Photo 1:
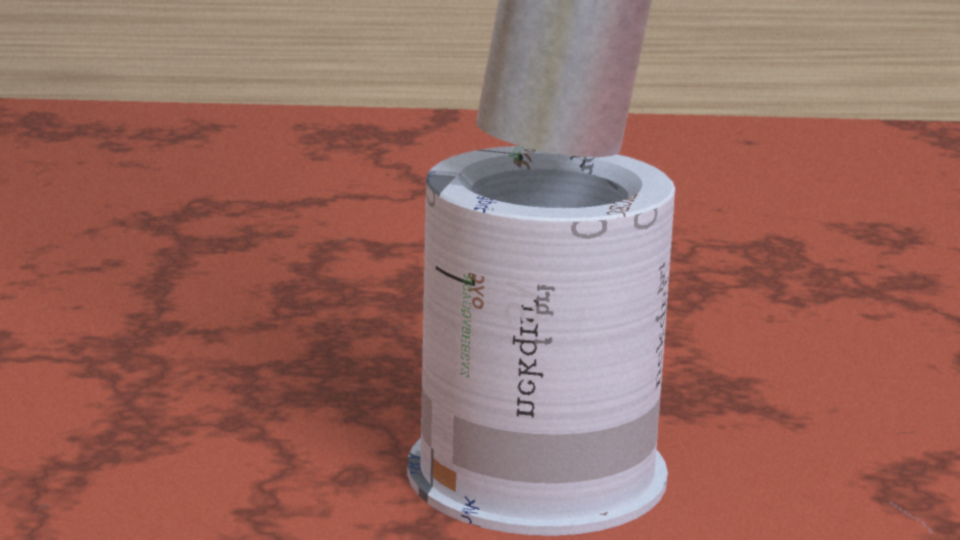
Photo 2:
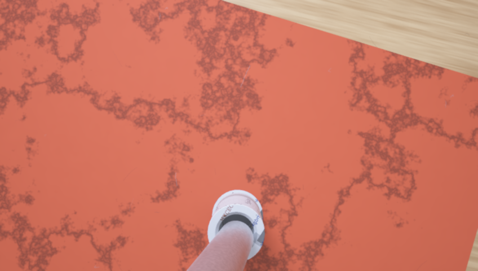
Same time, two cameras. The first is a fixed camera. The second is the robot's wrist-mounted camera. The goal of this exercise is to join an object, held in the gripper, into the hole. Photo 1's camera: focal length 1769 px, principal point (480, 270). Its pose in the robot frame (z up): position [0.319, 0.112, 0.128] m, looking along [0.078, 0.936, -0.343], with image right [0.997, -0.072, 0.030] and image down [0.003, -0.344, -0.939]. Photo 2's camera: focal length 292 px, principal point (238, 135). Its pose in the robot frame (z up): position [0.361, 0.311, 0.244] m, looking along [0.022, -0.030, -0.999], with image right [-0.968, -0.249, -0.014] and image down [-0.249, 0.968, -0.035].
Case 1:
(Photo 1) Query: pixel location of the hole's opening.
(550, 179)

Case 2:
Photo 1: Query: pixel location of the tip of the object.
(548, 135)

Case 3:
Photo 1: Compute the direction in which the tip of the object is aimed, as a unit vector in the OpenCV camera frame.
[-0.18, 0.94, 0.29]

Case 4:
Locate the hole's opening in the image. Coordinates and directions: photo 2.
(236, 233)

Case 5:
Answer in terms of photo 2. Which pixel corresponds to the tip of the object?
(236, 238)

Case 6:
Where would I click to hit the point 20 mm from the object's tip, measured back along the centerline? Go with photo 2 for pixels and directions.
(229, 249)

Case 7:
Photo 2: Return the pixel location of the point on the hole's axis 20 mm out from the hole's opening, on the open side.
(235, 243)

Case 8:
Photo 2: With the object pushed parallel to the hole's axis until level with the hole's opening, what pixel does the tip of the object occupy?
(236, 235)

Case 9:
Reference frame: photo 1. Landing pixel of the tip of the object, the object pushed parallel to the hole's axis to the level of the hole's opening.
(546, 177)

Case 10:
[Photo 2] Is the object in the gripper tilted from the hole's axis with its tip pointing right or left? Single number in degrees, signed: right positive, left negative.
9

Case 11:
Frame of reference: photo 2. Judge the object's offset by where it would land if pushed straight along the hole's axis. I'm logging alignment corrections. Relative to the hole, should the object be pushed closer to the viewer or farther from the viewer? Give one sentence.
It should be pushed closer to the viewer.

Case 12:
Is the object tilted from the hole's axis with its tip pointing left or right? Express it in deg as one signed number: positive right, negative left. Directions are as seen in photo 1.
-8

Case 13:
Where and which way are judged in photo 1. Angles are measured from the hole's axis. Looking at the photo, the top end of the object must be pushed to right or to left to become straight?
left
